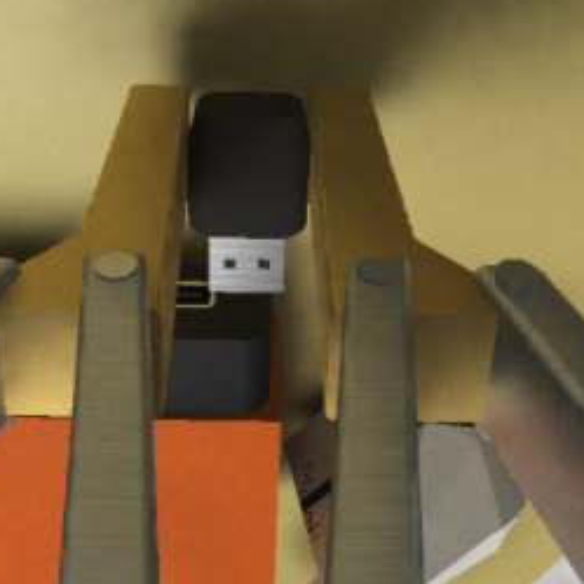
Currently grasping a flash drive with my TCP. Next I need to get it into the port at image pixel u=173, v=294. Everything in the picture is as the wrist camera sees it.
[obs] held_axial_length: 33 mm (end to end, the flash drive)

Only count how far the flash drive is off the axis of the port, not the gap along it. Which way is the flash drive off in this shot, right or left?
It's off to the right.
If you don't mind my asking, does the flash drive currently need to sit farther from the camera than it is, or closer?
farther
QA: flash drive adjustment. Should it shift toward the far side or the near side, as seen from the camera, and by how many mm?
Far side, 7.0 mm
